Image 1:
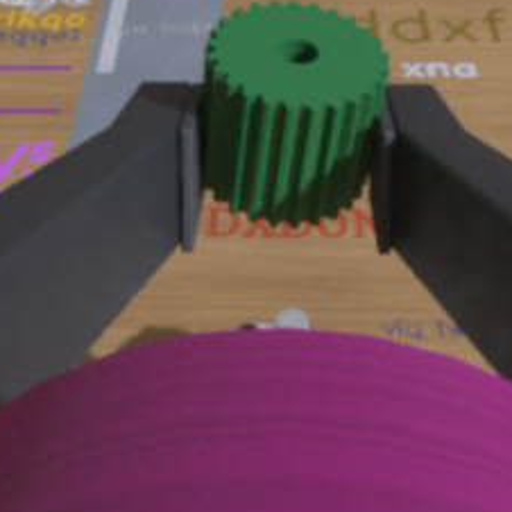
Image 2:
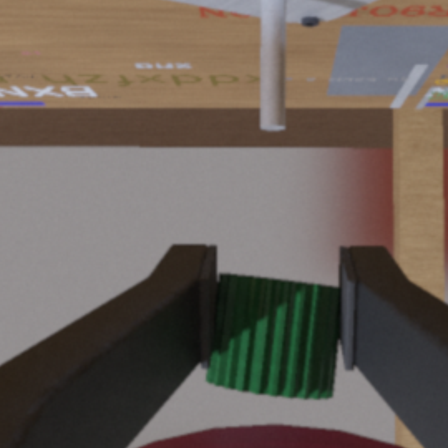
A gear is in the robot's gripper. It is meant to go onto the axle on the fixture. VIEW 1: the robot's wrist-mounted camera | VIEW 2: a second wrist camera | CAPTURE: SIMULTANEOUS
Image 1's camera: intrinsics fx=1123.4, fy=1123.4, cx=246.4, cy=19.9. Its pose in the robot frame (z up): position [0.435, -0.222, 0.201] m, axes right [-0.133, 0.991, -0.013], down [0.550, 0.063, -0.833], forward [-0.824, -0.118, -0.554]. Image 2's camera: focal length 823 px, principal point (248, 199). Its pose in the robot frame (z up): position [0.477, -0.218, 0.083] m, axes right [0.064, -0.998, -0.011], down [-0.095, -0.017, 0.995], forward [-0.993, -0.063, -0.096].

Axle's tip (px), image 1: (292, 321)
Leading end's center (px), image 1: (280, 167)
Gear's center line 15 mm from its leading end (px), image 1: (292, 92)
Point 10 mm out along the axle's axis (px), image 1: (293, 280)
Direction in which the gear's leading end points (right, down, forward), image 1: [-0.10, 0.82, 0.57]
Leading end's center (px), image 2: (281, 280)
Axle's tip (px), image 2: (272, 127)
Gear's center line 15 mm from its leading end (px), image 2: (273, 351)
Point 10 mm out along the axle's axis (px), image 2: (272, 174)
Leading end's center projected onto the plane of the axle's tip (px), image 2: (282, 130)
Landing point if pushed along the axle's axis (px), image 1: (280, 309)
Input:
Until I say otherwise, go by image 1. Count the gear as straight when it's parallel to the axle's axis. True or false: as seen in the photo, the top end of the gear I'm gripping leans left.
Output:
False
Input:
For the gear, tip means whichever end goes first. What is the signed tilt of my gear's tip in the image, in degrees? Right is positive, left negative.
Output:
-6.3°
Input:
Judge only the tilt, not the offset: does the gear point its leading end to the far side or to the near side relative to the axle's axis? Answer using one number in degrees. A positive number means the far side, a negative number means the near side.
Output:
1.1
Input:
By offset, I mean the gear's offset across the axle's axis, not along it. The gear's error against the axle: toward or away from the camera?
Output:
Away
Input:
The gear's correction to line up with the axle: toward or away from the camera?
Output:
Toward
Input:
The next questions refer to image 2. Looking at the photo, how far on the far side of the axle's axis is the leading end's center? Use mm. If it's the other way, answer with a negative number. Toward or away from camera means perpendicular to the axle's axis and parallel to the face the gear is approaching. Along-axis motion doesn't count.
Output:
2.7
